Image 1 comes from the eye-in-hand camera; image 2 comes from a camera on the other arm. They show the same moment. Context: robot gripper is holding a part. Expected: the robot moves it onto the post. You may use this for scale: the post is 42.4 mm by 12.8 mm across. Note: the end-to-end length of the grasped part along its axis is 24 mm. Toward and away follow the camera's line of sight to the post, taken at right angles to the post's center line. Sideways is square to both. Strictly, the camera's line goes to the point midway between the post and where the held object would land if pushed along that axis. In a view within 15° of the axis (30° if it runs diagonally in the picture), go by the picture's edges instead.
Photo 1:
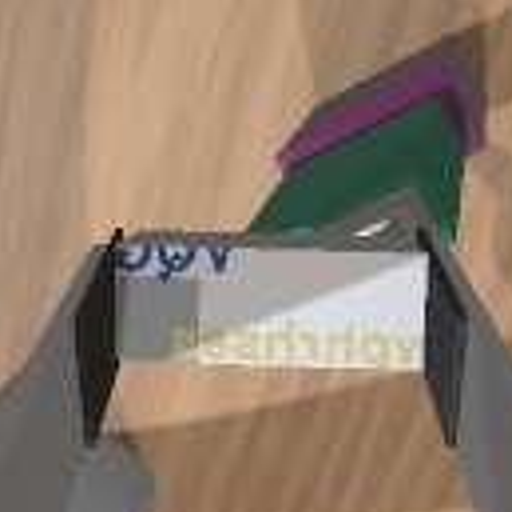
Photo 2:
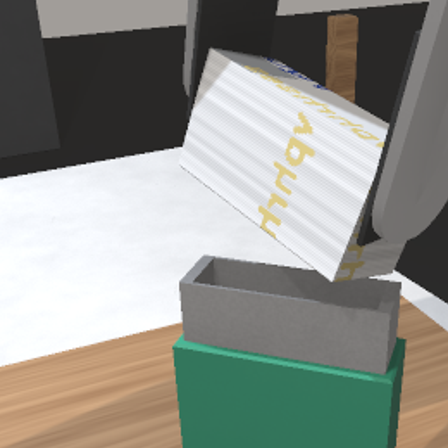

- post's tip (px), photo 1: (322, 283)
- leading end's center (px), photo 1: (272, 283)
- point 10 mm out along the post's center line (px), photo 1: (312, 305)
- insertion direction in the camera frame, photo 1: [0.24, -0.38, 0.89]
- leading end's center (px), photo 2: (280, 217)
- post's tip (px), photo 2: (290, 282)
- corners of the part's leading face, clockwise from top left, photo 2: (177, 165), (240, 166), (391, 274), (331, 283)
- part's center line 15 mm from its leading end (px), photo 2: (305, 147)
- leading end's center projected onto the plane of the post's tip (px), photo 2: (280, 264)
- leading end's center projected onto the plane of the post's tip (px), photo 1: (285, 261)
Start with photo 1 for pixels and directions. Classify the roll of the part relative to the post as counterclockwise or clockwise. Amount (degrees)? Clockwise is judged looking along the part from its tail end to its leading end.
30.4° clockwise
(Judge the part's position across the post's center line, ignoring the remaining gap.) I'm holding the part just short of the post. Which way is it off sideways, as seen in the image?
Left.
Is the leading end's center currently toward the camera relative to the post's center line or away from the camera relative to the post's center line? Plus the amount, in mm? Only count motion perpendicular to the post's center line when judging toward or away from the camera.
1 mm toward
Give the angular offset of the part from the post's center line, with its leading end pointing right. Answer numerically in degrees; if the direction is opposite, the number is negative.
-4.0
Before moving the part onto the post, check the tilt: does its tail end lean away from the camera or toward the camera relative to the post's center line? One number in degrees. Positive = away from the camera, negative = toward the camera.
-18.3
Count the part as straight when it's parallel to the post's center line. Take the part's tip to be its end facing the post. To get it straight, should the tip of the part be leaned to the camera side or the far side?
Lean it 18.3° to the camera side.
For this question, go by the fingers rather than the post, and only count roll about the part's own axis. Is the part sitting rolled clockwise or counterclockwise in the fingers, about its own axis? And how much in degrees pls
1.7° clockwise
